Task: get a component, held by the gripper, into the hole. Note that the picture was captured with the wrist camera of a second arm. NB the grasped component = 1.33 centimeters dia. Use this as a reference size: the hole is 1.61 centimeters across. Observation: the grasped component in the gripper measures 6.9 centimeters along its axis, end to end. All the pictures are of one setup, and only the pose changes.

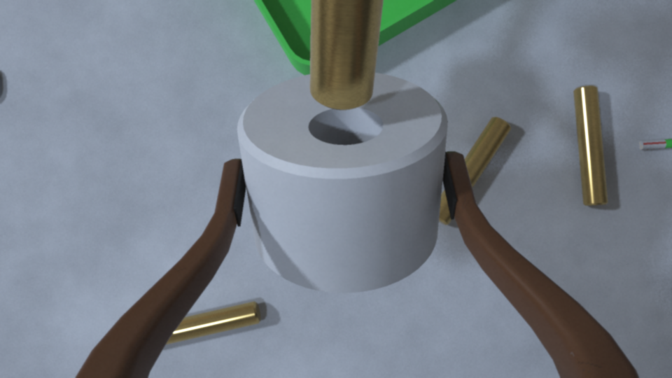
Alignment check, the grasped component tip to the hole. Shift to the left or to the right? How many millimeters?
right, 0.8 mm

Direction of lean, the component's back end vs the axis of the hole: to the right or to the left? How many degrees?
right, 5°

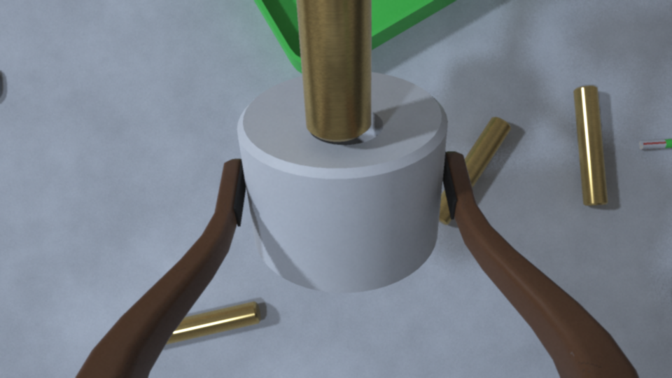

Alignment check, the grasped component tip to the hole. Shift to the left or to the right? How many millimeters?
right, 1.5 mm

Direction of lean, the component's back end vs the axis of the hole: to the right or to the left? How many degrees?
0°

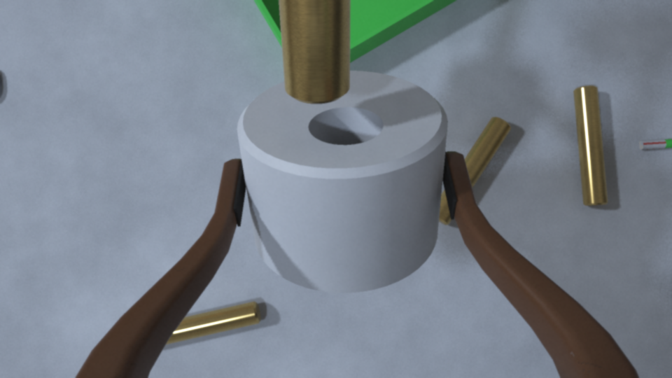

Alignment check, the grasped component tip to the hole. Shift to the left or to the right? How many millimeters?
right, 5.6 mm

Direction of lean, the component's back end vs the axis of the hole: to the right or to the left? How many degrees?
right, 2°

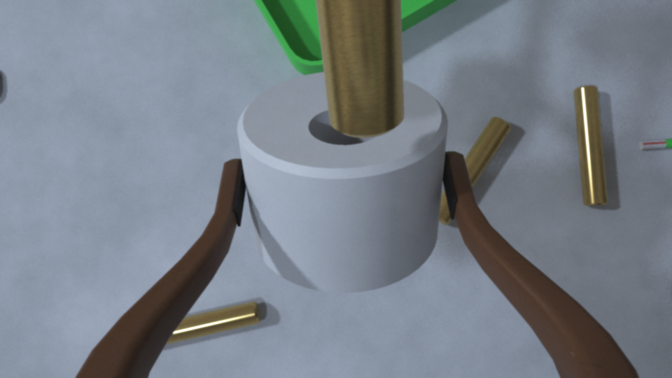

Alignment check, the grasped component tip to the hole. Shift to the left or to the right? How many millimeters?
left, 4.1 mm

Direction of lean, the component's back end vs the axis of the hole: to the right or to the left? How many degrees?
left, 3°

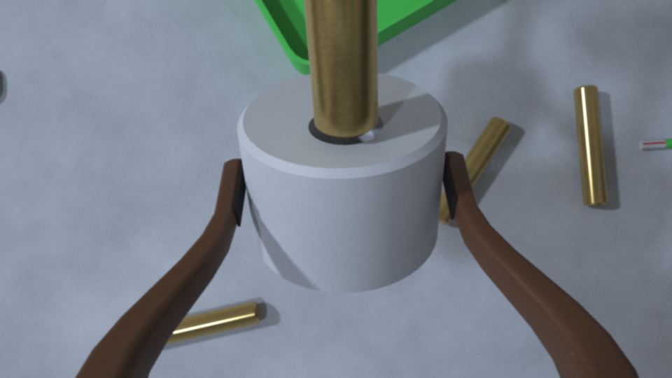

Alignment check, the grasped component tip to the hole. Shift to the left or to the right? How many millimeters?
left, 0.1 mm

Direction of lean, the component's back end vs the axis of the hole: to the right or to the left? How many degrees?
left, 1°

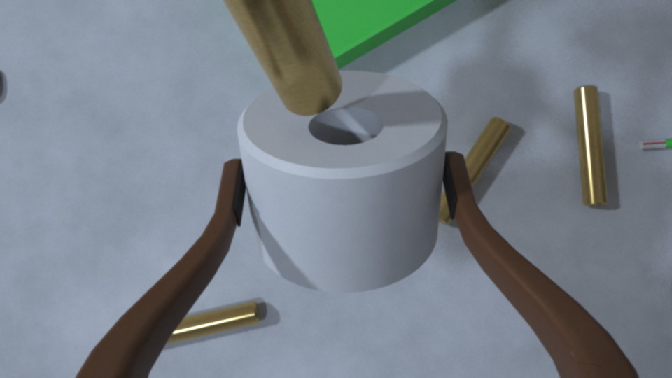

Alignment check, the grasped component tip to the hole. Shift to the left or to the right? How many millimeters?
right, 6.7 mm

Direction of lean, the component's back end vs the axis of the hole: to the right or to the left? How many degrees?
left, 12°

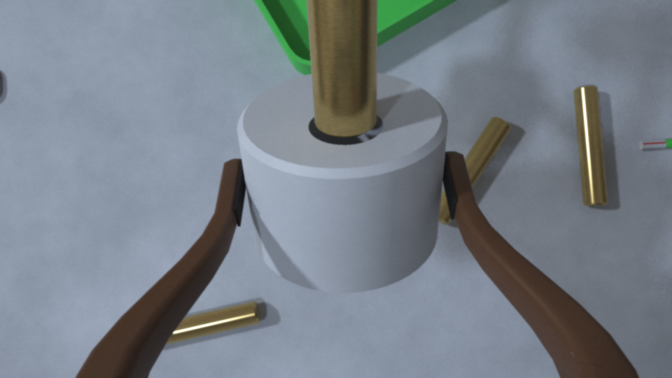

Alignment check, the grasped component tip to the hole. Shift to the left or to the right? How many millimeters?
0.0 mm

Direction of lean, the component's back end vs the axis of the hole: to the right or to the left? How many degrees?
0°

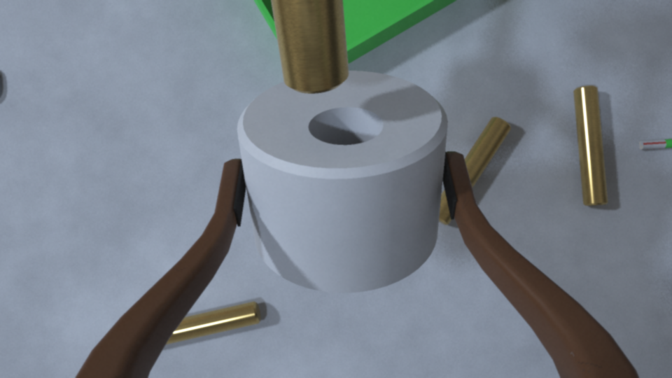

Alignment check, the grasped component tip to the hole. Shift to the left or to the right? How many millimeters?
right, 5.6 mm

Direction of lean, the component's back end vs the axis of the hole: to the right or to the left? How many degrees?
left, 3°
